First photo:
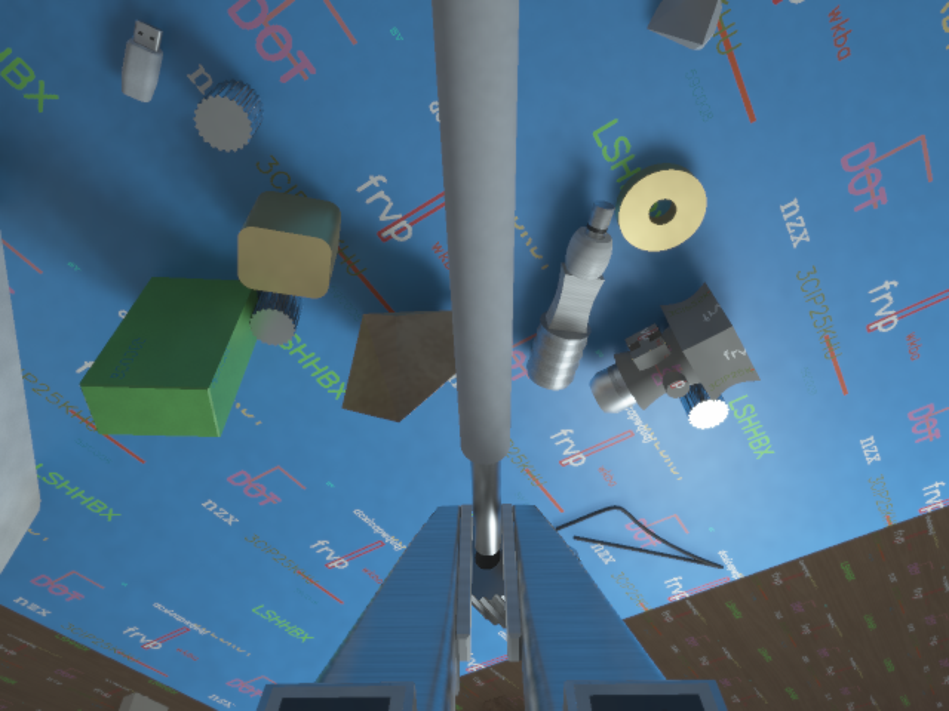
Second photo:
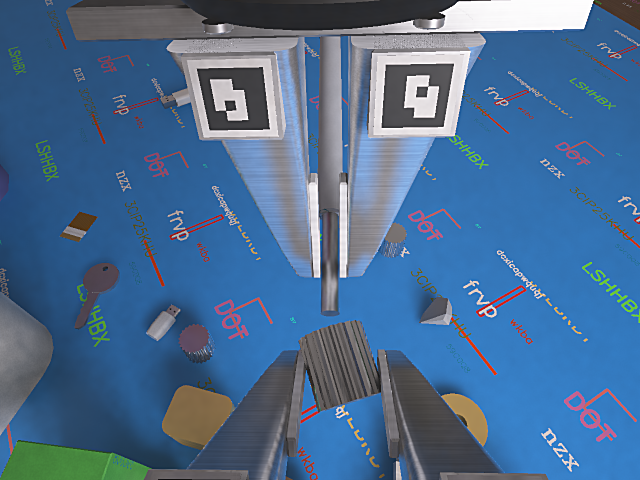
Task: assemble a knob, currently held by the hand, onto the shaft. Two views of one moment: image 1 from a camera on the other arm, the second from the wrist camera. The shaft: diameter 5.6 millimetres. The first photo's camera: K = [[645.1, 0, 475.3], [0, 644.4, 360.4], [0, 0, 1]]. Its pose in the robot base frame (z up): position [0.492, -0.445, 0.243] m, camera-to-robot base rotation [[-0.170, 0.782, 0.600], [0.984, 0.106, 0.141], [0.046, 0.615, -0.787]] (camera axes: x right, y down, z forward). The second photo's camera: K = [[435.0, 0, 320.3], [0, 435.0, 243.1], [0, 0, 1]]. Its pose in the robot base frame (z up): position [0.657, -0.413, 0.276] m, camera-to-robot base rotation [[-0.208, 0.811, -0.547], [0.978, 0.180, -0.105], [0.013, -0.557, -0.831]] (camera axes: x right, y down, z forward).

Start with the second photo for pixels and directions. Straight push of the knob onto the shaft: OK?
Not yet. Tilt the knob's tail end 17° left and 5° closer to the camera, pivoting on its leading end. Then push it straight on.
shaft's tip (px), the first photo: [487, 543]
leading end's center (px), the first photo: [487, 556]
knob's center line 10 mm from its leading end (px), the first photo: [500, 573]
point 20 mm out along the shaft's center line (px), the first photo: [488, 587]
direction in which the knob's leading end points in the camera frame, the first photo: [-0.31, -0.61, -0.73]
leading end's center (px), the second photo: [330, 331]
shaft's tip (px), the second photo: [330, 313]
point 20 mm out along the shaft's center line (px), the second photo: [330, 384]
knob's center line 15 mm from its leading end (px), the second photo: [346, 384]
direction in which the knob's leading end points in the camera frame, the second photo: [-0.28, -0.89, 0.37]
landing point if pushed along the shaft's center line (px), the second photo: [330, 313]
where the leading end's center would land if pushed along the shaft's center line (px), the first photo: [487, 543]

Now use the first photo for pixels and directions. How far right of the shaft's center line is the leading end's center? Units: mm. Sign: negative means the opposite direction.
0.0

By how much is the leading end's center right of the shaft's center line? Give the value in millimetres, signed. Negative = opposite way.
0.0

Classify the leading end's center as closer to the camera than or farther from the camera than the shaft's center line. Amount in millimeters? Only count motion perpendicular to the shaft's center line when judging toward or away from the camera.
0.0 mm
